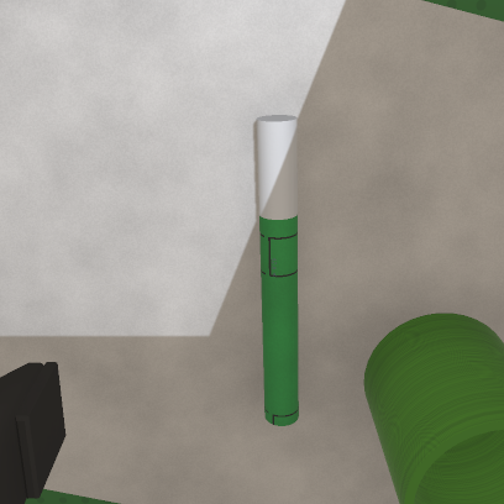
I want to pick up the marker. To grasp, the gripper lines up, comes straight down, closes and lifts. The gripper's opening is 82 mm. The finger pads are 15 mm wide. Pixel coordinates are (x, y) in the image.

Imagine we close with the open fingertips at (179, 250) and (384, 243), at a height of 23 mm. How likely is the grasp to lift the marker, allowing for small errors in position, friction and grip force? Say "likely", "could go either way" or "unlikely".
unlikely
